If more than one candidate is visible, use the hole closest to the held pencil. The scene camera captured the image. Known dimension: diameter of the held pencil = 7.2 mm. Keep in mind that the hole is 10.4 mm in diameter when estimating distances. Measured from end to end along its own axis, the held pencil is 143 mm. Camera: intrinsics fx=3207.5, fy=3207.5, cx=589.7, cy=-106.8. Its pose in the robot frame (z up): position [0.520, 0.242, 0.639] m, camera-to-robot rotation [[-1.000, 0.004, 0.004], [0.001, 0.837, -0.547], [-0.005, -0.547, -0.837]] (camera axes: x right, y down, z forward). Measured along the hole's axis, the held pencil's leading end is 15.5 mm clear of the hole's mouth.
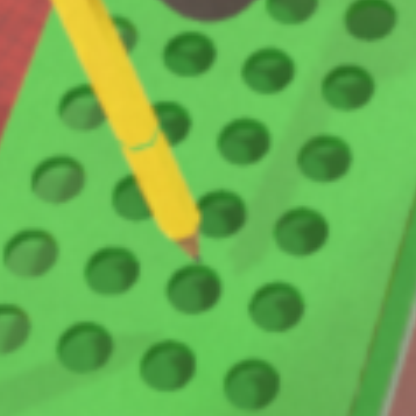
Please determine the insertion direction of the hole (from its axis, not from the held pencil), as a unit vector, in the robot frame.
[0.00, 0.00, -1.00]
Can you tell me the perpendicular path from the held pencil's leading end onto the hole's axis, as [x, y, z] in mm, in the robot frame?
[2.6, -2.1, 0.0]
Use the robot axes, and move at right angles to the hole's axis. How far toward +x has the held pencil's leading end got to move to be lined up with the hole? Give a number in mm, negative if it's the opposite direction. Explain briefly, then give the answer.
Move to the right ≈ -1.9 mm, along [-0.96, -0.27, 0.00]
Move further from the camera ≈ 2.8 mm, along [0.27, -0.96, 0.00]
x: -1.9 × -0.96 + 2.8 × 0.27 = 2.6 mm
Answer: 2.6
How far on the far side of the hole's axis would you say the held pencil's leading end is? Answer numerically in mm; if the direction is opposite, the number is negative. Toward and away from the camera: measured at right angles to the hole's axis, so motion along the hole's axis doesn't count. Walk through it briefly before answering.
Lower end at (198,261), hole at (194,288)
Gap along the axis ≈ 15.5 mm
Pushed straight in, it lands at (207,299)
Its miss has a component of 13.4 px nearer to the camera
Scale that way ≈ 4.86 px/mm
Offset = 13.4 / 4.86 = 2.8 mm
Answer: -2.8
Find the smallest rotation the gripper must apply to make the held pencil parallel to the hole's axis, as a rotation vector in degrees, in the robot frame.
[-7, -9, 0]
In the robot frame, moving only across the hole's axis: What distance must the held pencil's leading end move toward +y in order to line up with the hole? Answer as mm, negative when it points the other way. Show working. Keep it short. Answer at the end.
Move to the right ≈ -1.9 mm, along [-0.96, -0.27, 0.00]
Move further from the camera ≈ 2.8 mm, along [0.27, -0.96, 0.00]
y: -1.9 × -0.27 + 2.8 × -0.96 = -2.2 mm
Answer: -2.2
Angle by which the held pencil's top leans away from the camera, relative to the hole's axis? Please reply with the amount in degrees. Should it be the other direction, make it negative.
10
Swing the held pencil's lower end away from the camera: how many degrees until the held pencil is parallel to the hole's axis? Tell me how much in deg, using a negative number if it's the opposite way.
10
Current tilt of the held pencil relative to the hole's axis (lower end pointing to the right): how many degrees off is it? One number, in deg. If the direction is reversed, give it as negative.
7
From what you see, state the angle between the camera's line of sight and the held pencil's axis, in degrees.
38°
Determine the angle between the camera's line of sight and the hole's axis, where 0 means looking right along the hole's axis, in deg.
27°
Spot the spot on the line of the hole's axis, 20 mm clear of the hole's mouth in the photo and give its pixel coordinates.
(182,239)
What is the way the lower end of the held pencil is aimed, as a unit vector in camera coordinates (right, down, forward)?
[0.17, 0.64, 0.75]
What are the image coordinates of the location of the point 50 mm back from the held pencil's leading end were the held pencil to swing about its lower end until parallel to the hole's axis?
(166,126)
